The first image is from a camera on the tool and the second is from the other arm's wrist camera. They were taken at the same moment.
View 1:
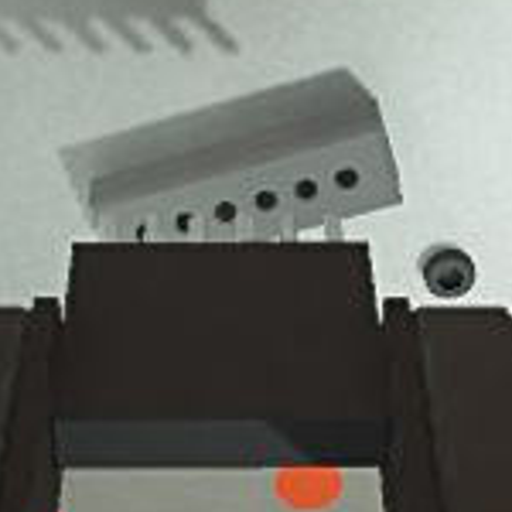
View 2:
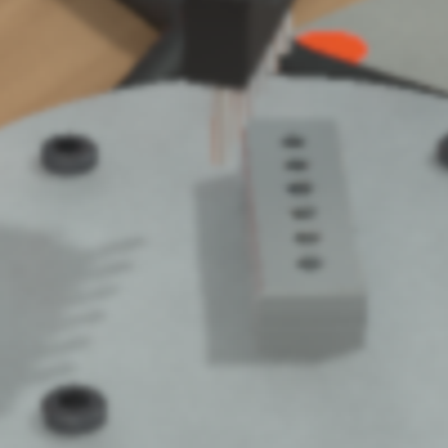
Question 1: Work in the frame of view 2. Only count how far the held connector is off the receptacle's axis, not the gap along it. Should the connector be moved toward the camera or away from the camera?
away from the camera
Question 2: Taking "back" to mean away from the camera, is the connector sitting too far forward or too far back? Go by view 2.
too far forward
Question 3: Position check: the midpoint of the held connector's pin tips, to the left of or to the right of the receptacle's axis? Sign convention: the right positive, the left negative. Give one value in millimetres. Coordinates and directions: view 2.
-3.9
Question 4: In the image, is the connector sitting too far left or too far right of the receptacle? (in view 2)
Left
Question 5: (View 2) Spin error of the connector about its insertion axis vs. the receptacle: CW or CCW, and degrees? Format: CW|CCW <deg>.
CW 18
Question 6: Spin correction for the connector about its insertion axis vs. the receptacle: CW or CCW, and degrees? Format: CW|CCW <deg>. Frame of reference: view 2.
CCW 18
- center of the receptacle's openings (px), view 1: (245, 207)
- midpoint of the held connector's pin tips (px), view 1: (220, 221)
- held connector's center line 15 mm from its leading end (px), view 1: (221, 328)
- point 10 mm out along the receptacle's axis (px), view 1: (246, 271)
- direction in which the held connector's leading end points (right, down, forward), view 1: [-0.01, -0.61, 0.79]
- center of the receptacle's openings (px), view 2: (300, 199)
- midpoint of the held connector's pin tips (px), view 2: (251, 103)
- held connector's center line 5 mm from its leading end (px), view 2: (253, 38)
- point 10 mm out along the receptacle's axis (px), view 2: (306, 75)
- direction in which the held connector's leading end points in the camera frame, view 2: [-0.01, 0.75, 0.66]
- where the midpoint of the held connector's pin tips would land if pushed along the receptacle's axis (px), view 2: (247, 205)
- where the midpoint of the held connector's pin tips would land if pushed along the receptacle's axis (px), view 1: (221, 169)
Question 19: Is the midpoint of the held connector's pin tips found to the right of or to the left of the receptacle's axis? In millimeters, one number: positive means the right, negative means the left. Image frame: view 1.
-2.0
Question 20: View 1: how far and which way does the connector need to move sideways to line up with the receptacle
2.0 mm right
